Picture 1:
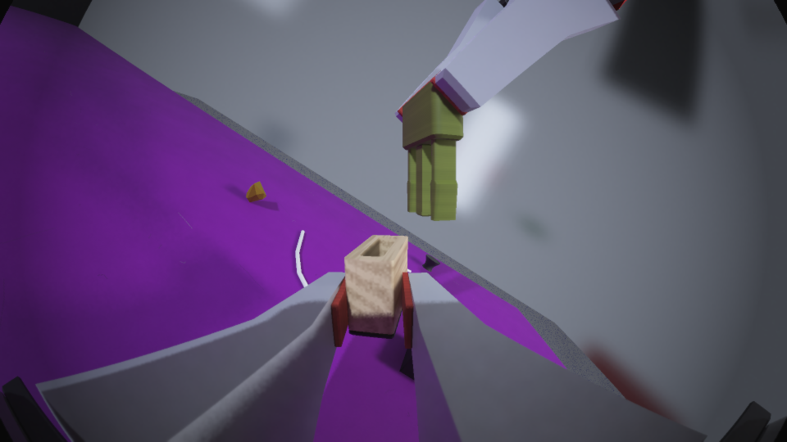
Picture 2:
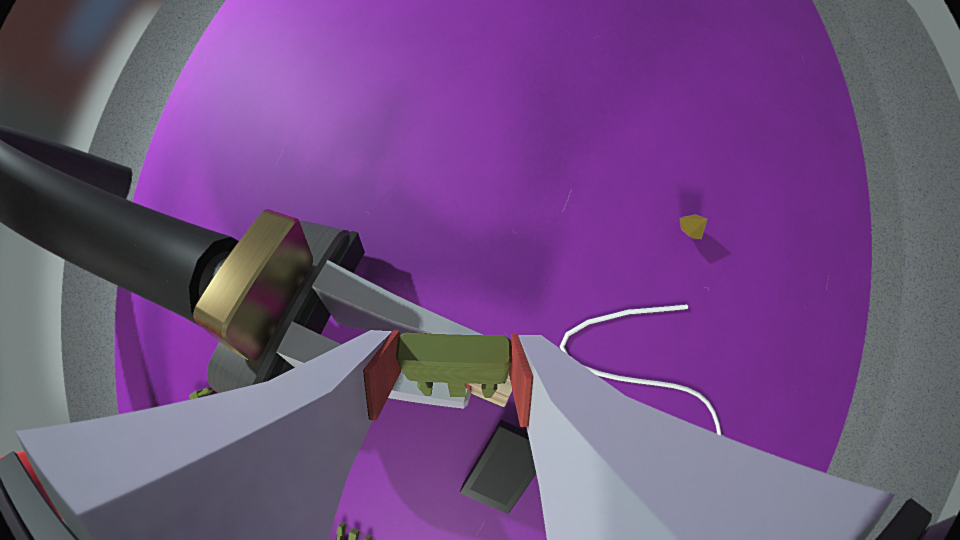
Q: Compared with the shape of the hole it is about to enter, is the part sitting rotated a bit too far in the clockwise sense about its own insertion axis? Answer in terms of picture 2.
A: No

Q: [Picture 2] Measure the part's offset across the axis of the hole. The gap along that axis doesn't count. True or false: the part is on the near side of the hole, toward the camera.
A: True

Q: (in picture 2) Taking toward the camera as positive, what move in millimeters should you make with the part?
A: -15.4 mm

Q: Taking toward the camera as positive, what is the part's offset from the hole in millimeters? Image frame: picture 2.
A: 15.4 mm

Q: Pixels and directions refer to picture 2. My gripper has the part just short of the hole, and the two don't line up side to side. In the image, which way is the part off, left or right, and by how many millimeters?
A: Left, 8.5 mm

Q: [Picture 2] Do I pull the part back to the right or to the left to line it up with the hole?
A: right

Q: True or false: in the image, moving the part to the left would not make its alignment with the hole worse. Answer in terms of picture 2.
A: False
